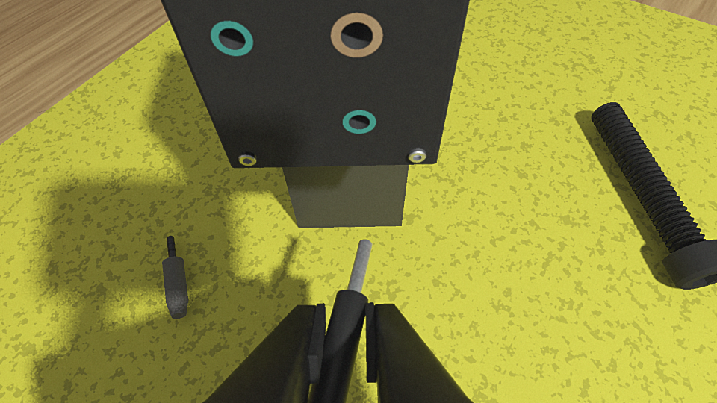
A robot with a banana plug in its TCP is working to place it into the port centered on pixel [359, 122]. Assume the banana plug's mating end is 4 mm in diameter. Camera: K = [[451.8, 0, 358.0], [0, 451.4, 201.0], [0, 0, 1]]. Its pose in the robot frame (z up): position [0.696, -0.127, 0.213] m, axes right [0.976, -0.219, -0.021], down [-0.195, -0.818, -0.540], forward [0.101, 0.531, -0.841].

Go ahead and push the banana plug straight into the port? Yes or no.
No. Swing the banana plug's tail end 13° to the right and 5° further from the camera, pivoting on its tip. Move the banana plug 1.2 mm to the left and 42.9 mm nearer to the camera. Then guide it straight in.
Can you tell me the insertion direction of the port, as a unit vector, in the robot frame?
[0.21, 0.98, 0.00]
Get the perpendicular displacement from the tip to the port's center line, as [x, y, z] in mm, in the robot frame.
[-1.1, 0.2, 42.9]
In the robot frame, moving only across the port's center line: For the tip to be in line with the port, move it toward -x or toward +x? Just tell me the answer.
-x
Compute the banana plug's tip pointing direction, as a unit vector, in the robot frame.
[0.42, 0.90, -0.09]
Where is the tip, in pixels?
[366, 241]
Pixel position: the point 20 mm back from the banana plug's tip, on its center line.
[350, 304]
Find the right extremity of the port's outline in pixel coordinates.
[370, 122]
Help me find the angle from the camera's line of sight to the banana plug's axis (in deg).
58
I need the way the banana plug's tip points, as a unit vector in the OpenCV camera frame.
[0.21, -0.77, 0.60]
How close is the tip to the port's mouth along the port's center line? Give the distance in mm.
7.0 mm
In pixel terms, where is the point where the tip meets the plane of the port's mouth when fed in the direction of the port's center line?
[365, 220]
